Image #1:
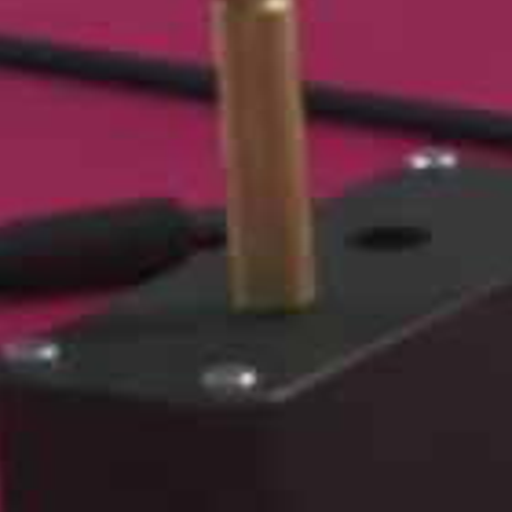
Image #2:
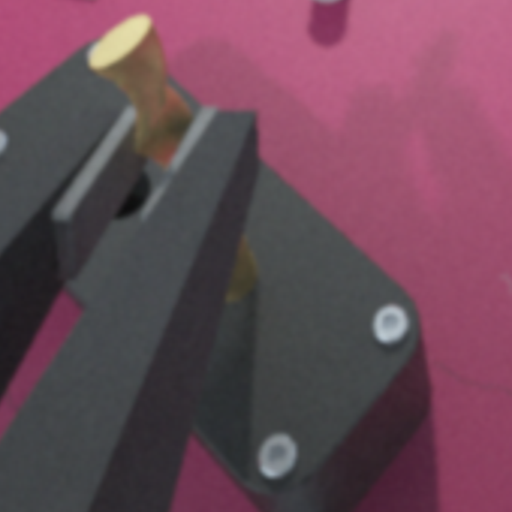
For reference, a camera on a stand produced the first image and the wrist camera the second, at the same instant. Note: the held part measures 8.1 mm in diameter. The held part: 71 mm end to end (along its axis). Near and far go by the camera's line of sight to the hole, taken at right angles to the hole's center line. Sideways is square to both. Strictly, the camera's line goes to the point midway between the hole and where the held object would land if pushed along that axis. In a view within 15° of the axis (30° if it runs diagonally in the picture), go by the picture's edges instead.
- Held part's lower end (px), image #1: [275, 306]
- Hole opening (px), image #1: [387, 238]
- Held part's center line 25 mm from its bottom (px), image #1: [257, 63]
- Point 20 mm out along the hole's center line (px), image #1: [374, 50]
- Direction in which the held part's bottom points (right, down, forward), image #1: [0.08, 0.98, 0.15]
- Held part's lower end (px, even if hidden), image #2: [233, 277]
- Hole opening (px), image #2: [123, 192]
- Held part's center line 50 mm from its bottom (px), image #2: [162, 129]
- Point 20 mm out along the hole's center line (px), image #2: [90, 137]
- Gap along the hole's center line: 0 mm
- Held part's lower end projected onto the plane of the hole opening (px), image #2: [233, 278]
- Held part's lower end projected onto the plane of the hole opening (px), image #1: [275, 307]
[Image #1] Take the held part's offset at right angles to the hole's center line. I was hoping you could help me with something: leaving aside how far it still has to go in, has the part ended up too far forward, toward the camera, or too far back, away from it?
forward
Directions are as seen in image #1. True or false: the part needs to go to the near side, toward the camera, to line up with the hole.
False
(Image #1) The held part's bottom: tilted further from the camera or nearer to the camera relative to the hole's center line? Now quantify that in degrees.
0°
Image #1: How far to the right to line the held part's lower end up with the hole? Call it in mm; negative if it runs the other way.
12
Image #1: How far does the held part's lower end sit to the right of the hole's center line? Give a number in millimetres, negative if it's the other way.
-12
